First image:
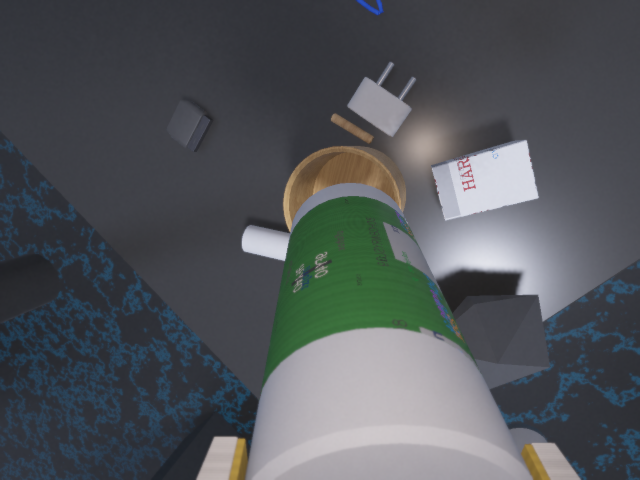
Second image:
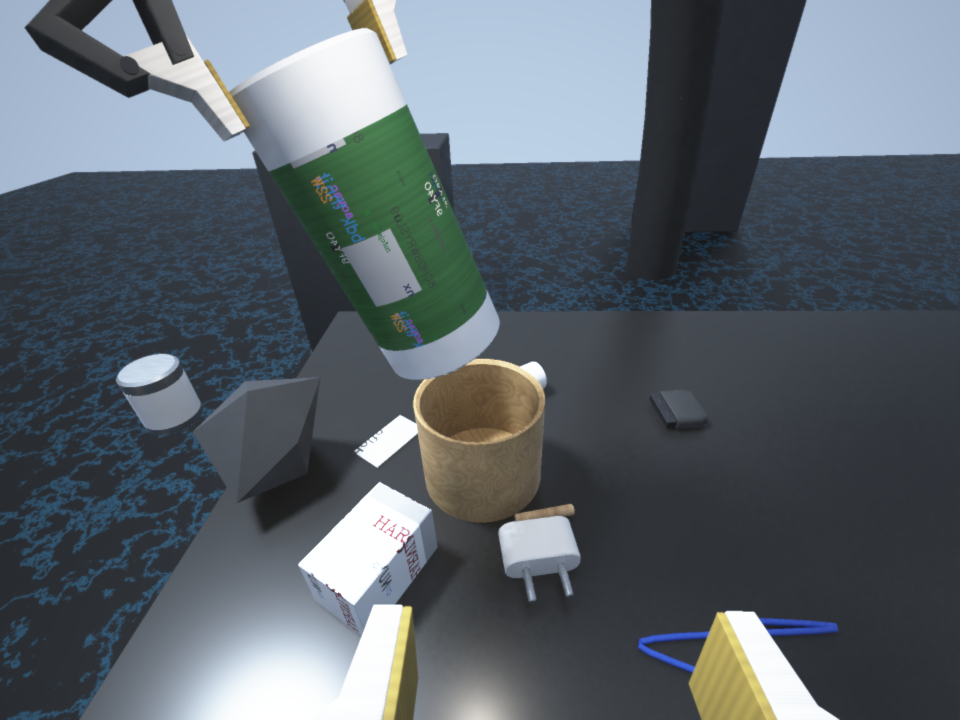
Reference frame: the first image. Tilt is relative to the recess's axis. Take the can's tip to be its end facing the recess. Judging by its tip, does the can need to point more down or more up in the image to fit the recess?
down

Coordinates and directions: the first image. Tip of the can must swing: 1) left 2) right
2

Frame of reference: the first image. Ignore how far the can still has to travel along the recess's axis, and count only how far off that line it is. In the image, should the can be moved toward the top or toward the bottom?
Top

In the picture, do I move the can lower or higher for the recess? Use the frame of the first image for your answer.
Move it higher in the picture.

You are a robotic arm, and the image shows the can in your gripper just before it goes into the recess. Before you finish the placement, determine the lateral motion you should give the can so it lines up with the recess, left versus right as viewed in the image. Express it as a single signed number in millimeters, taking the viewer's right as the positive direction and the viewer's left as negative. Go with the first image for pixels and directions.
-13.7 mm
